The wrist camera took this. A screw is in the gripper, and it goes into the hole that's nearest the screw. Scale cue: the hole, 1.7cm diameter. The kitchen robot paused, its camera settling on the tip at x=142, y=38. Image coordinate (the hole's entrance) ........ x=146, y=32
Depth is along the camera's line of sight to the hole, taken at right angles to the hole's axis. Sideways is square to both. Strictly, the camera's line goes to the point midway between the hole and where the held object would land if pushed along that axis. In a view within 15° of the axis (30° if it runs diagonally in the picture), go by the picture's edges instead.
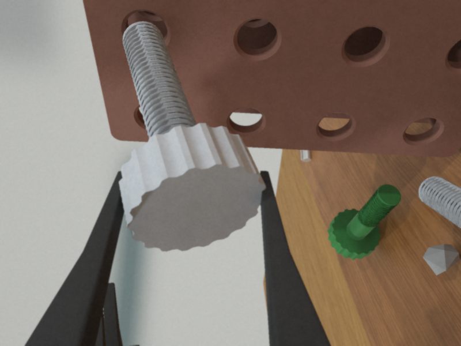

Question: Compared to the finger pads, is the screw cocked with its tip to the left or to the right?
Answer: left

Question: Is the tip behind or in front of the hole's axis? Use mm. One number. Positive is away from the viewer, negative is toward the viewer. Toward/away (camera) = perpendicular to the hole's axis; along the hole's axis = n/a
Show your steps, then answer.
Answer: Tip at x=142, y=38, hole at x=146, y=32
Gap along the axis ≈ 6.1 mm
Pushed straight in, it lands at x=144, y=30
Its miss has a component of 1.4 px toward the viewer
Scale that way ≈ 2.16 px/mm
Offset = 1.4 / 2.16 = 0.6 mm
Answer: -0.6

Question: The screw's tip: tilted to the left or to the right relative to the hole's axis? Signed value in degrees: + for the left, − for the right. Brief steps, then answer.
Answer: Tip at x=142, y=38
50 mm back along its center line: x=170, y=123
If it were straight, that would be at x=119, y=124
The difference has a component of 48.2 px to the right
At about 3.21 px/mm, that's 48.2 / 3.21 = 15.0 mm
Its back end leans asin(15.0 / 50) = 17° that way, so its tip points to the left
Answer: 17

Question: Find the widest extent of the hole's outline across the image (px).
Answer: 44

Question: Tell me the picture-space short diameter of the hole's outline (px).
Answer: 36

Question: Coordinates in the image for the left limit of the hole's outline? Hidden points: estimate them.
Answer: x=125, y=25

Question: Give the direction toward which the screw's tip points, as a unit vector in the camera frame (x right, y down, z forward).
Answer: [-0.31, -0.74, 0.59]

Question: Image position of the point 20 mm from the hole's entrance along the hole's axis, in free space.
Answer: x=138, y=61

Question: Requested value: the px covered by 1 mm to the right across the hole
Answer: 2.6
